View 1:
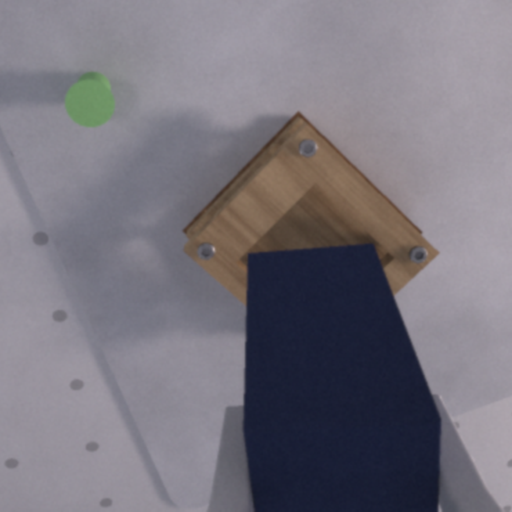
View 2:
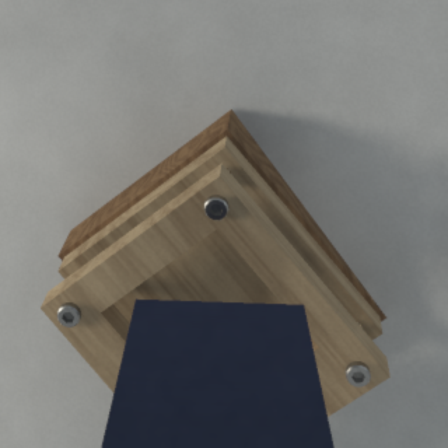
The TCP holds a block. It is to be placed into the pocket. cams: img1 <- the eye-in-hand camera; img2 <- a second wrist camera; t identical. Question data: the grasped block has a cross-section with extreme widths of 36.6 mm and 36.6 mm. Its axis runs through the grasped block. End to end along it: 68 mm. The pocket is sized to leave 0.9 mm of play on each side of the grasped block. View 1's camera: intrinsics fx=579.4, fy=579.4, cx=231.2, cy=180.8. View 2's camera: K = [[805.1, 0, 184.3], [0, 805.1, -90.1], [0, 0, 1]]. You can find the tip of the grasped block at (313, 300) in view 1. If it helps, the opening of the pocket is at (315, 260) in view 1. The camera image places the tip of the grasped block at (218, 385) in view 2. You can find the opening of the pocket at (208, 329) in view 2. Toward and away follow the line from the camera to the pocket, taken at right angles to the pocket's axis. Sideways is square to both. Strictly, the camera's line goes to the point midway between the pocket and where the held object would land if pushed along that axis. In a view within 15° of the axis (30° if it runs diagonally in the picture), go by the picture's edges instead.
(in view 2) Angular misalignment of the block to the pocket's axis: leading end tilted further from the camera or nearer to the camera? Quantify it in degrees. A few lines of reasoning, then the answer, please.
If it were straight, the block would be seen about 39° from end-on
It's seen about 30° from end-on
Its back end leans 39 - 30 = 9° nearer to the camera, so its leading end points further from the camera
Final answer: 9° further
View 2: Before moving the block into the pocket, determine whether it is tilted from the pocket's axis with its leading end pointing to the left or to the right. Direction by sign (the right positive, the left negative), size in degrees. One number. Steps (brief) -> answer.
Leading end at (218, 385)
10 mm back along its center line: (218, 413)
If it were straight, that would be at (214, 421)
The difference has a component of 2.8 px to the right
At about 4.91 px/mm, that's 2.8 / 4.91 = 0.6 mm
Its back end leans asin(0.6 / 10) = 3° that way, so its leading end points to the left
Final answer: -3
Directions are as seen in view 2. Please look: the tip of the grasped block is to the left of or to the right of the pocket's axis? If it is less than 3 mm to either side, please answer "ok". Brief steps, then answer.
Leading end at (218, 385), pocket at (208, 329)
Gap along the axis ≈ 22.9 mm
Pushed straight in, it lands at (226, 318)
Its miss has a component of 16.5 px to the right
Scale that way ≈ 4.09 px/mm
Offset = 16.5 / 4.09 = 4.0 mm
Final answer: right
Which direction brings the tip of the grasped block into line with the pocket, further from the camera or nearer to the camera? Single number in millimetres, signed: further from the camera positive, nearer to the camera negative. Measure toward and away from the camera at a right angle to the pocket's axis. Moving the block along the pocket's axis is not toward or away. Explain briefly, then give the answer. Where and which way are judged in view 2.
View 2: leading end at (218, 385), pocket at (208, 329)
View 1: leading end at (313, 300), pocket at (315, 260)
Let g be the gap along the axis, d the offset away from view 2's camera, and s the offset to the right in view 2
s ≈ 4.0 mm
In view 2 it looks 10.2 mm out along the axis: 0.59 g + 0.8 d - 0.01 s = 10.2
In view 1 it looks 10.6 mm out along the axis: 0.38 g - 0.84 d - 0.39 s = 10.6
Solving: g = 22.9 mm, d = -4.1 mm
Final answer: 4.1
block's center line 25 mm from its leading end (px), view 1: (322, 354)
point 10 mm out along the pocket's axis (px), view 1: (320, 271)
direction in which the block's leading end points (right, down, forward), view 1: [0.04, -0.39, 0.92]
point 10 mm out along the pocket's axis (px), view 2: (204, 358)
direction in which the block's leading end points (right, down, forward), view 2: [0.05, 0.02, 1.00]
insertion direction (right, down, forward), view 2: [0.13, -0.15, 0.98]
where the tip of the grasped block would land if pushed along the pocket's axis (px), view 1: (303, 272)
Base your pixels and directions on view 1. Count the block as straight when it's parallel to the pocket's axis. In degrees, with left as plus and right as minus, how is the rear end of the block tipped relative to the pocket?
+7°
